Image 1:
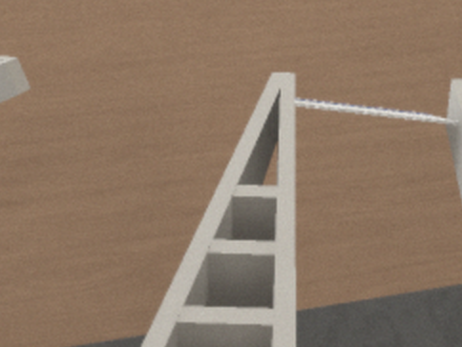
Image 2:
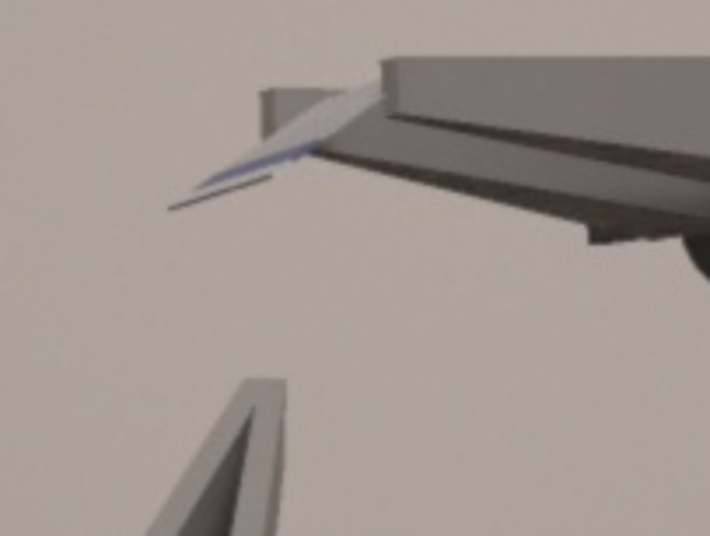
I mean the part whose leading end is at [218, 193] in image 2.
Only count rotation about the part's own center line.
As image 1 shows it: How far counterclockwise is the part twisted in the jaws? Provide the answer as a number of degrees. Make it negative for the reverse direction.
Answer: -4.4

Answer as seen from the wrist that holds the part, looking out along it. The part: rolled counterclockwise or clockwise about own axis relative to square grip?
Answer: clockwise
